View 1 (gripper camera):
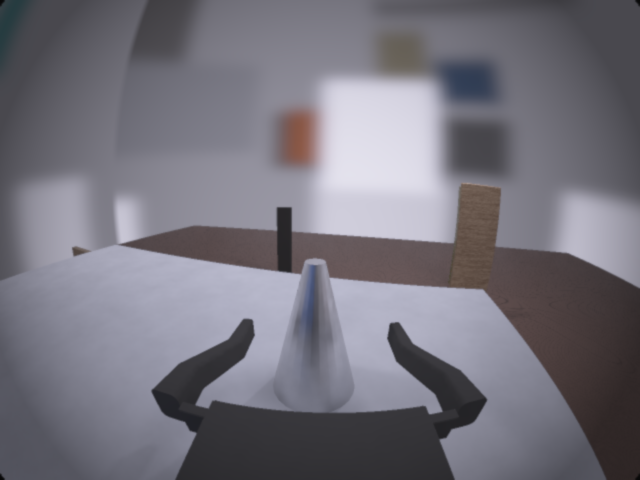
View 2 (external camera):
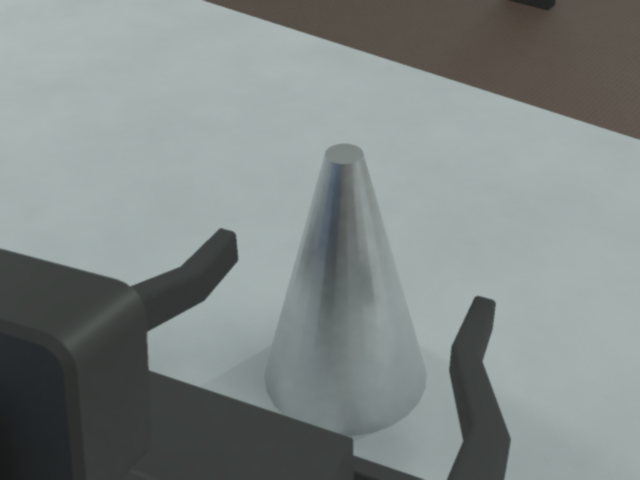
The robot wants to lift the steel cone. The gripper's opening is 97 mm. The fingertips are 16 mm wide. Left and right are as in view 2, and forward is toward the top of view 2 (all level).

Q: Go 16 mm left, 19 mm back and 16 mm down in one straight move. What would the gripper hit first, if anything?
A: Nothing
